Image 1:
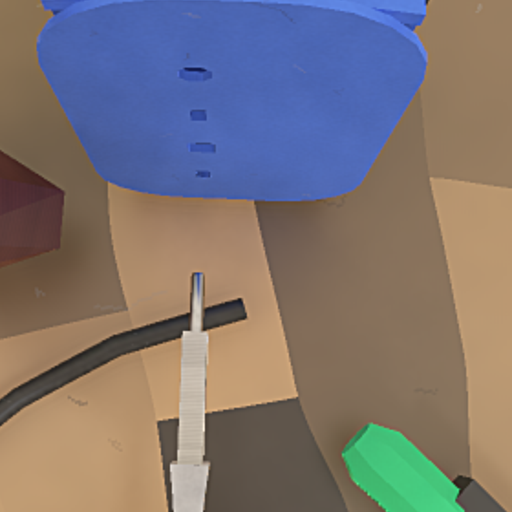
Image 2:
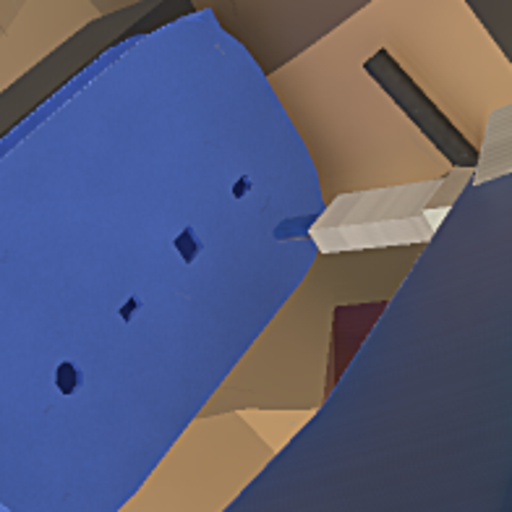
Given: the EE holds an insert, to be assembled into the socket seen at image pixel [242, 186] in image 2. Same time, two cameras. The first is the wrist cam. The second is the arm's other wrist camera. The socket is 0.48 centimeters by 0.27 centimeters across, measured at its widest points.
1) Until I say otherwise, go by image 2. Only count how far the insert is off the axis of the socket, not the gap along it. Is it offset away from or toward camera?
Toward
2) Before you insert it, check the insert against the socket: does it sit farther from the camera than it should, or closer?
Closer
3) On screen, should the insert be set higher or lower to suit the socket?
higher
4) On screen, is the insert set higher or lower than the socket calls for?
lower
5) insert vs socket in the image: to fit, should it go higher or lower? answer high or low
high
